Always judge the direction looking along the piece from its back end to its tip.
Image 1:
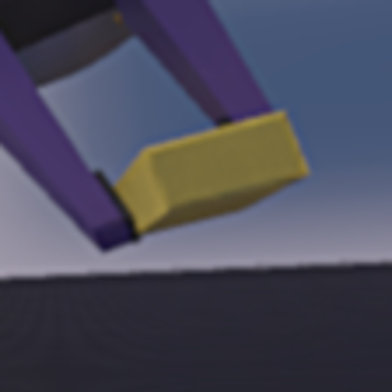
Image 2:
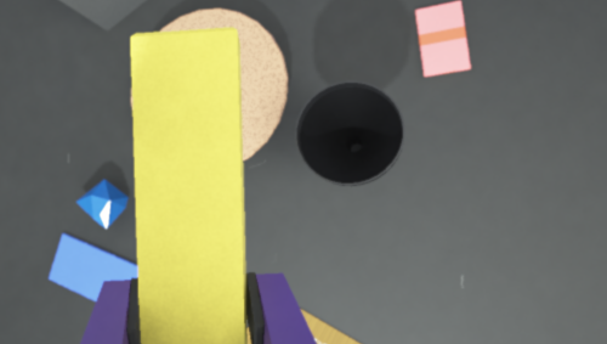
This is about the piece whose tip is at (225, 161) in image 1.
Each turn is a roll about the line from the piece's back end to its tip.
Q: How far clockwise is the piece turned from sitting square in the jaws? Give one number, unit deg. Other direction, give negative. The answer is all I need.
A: -9
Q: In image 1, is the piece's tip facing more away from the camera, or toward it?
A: toward
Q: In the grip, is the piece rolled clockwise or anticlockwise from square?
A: anticlockwise
